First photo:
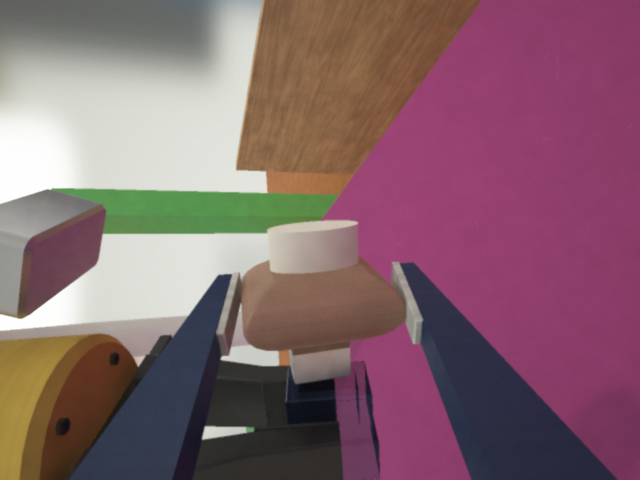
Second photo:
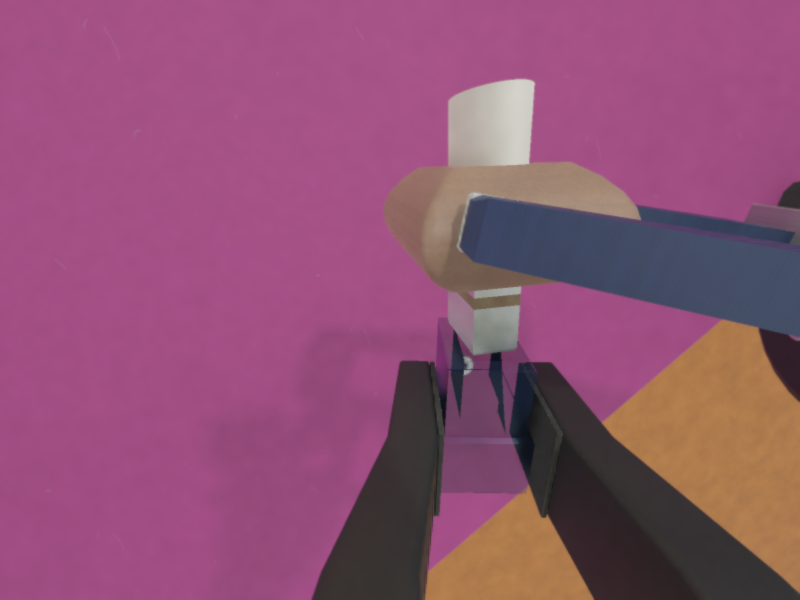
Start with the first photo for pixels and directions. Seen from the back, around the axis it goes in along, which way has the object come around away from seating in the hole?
Counterclockwise

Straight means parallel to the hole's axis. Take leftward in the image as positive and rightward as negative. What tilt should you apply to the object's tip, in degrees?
-2°

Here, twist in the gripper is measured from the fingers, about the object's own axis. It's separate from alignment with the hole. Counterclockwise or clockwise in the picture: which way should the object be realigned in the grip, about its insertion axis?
clockwise

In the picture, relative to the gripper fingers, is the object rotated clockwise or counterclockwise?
It's rotated counterclockwise.

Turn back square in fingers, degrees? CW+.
+10°

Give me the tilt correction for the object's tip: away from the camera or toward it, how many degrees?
Away from the camera, 3°

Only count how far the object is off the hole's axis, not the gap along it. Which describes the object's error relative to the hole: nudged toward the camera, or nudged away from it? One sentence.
It's nudged away from the camera.

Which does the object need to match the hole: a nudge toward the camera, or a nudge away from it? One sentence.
It needs a nudge toward the camera.

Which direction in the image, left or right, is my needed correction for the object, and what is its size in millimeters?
Right, 2.4 mm

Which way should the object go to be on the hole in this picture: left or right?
right
